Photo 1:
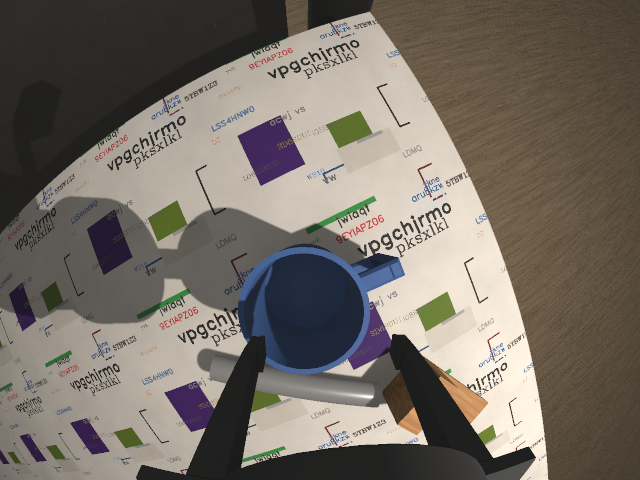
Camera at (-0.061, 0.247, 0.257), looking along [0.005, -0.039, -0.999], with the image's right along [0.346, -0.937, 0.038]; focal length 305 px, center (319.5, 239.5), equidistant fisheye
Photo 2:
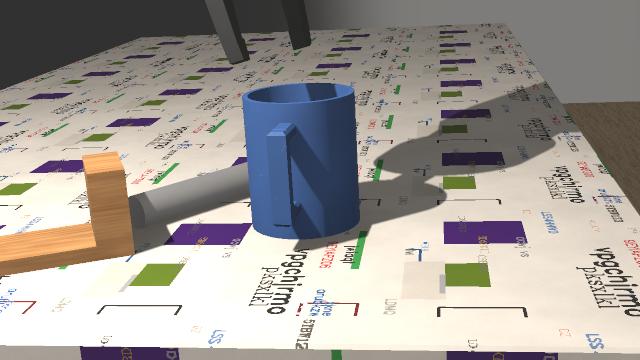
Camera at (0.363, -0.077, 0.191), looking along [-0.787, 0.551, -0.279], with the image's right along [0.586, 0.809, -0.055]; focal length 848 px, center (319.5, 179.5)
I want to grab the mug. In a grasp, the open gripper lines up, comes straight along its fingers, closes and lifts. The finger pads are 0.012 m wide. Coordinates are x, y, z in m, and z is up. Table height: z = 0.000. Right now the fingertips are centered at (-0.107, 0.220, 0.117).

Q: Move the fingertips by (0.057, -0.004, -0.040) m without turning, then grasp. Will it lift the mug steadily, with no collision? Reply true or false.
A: false
